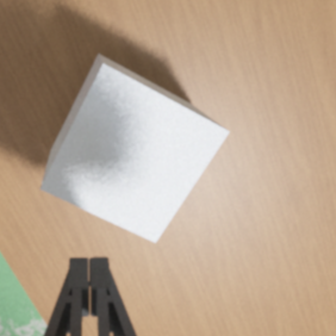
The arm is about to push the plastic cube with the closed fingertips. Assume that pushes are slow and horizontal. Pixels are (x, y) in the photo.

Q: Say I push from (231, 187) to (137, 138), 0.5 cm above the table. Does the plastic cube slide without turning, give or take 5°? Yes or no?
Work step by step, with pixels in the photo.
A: In the photo, it goes mostly left.
The center of mass is at (125, 142). Projected to the push's height, it's at (121, 130).
The push's line passes through the center of mass.
Pushing left, through the center of mass, slides it with almost no turn.
Answer: Yes
